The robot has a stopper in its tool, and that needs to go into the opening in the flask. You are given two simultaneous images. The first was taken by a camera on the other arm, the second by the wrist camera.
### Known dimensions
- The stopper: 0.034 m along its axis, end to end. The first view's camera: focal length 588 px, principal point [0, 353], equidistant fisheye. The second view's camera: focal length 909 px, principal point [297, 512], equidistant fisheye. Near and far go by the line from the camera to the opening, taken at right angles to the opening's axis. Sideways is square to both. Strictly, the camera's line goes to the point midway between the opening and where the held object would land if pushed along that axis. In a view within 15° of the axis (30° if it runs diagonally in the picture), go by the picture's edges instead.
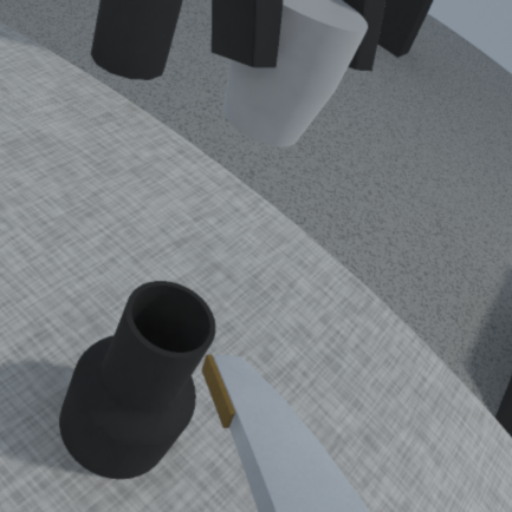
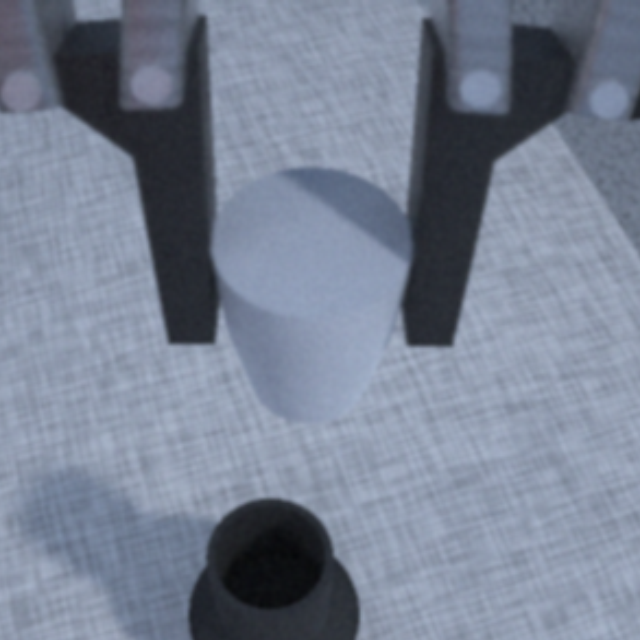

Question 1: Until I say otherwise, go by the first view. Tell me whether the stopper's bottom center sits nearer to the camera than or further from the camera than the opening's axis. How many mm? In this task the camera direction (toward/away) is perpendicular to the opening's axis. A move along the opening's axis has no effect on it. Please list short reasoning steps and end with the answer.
The first view: bottom at [261, 121], opening at [171, 317]
The second view: bottom at [308, 371], opening at [269, 556]
Let g be the gap along the axis, d the offset away from the first view's camera, and s the offset to the right in the first view
s ≈ -0.2 mm
In the first view it looks 52.4 mm out along the axis: 0.66 g + 0.75 d = 52.4
In the second view it looks 8.3 mm across the axis (right is positive): 0.83 d + 0.56 s = 8.3
Solving: g = 67.9 mm, d = 10.1 mm
Answer: further, 10.1 mm
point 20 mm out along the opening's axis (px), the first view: [192, 275]
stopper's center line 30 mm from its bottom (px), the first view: [304, 13]
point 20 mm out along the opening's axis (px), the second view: [267, 522]
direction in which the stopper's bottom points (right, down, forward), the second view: [0.00, 0.40, 0.92]
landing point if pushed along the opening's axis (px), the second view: [304, 529]
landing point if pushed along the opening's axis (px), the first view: [181, 295]
